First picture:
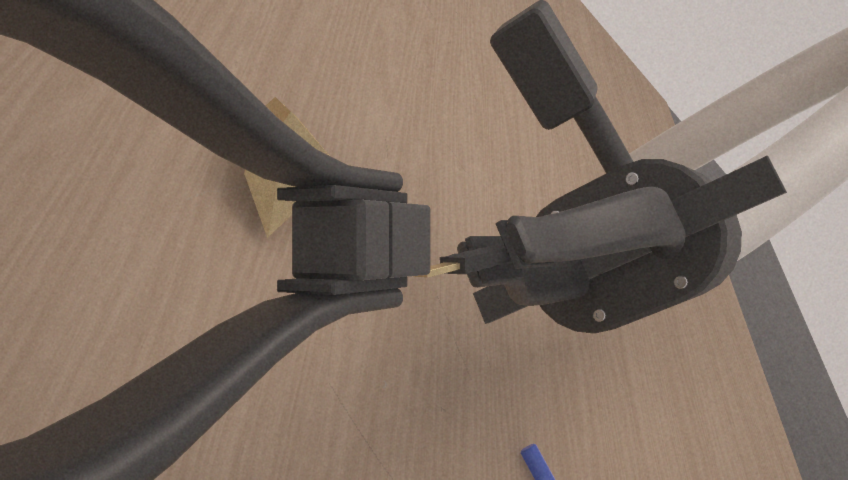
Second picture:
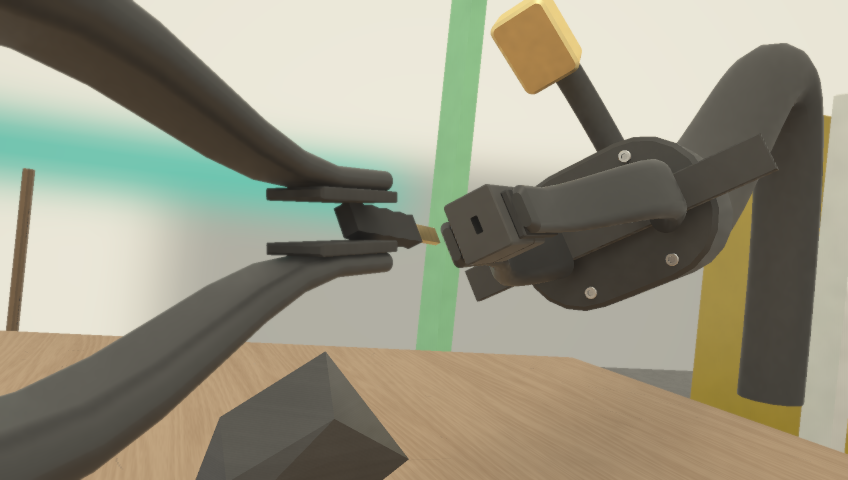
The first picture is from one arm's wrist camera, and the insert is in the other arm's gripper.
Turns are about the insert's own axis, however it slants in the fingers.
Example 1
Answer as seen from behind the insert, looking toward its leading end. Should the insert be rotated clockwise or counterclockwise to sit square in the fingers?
clockwise

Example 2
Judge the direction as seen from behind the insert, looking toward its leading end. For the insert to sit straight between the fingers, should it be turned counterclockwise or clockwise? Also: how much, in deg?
25.2 deg clockwise

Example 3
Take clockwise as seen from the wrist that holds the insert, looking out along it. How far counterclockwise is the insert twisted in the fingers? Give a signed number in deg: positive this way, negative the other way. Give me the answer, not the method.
25.2

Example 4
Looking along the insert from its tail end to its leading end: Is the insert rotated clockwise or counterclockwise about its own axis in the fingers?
counterclockwise
